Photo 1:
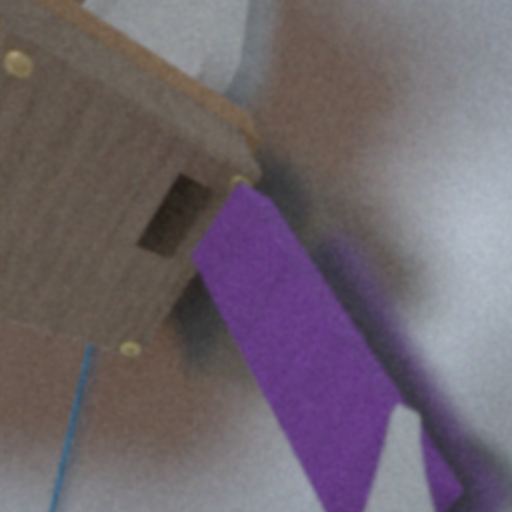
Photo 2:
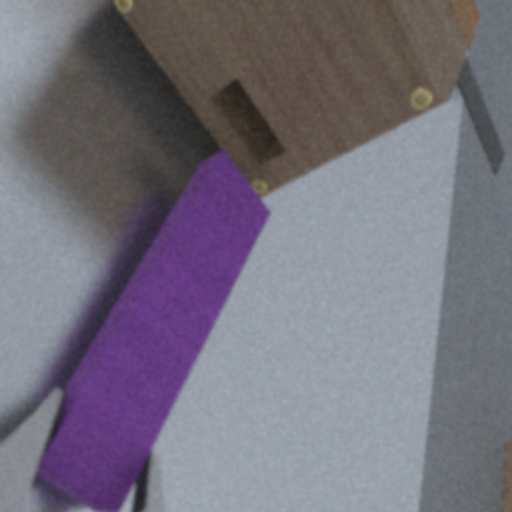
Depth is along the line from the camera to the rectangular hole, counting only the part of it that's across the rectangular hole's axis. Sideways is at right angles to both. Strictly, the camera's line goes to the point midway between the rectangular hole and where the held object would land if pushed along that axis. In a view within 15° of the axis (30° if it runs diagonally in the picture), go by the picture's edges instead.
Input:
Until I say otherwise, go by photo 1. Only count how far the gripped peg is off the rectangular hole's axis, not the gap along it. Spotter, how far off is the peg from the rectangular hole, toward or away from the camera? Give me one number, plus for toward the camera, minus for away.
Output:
+1.4 mm

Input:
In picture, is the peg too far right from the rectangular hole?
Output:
Yes

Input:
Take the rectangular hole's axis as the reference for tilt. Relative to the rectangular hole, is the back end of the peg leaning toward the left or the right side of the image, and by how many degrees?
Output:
Toward the right side, 5 degrees

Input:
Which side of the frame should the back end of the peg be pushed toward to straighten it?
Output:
Left

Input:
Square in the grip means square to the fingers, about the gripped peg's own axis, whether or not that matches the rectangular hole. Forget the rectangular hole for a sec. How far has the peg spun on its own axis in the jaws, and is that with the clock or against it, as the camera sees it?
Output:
12 degrees with the clock

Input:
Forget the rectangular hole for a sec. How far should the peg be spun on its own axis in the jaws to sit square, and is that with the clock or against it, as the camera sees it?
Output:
12 degrees against the clock
